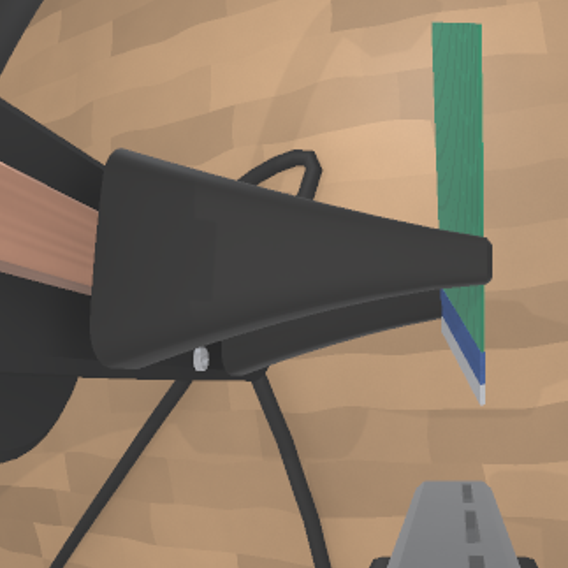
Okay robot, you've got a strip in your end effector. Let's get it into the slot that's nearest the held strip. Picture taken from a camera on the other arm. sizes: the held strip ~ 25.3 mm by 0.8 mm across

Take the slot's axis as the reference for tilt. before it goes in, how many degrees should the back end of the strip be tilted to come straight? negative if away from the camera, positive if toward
-34°
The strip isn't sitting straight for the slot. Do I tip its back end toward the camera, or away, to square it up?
Away
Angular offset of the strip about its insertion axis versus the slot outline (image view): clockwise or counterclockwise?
counterclockwise
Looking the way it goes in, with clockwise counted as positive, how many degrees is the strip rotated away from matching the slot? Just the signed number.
-15
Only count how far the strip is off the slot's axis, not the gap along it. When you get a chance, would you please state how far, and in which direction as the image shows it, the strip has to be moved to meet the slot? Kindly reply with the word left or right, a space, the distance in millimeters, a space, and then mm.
right 1.9 mm
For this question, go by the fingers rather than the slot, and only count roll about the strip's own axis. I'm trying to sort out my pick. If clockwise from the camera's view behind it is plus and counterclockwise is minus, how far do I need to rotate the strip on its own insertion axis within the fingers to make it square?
14°
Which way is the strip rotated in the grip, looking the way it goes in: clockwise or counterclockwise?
counterclockwise
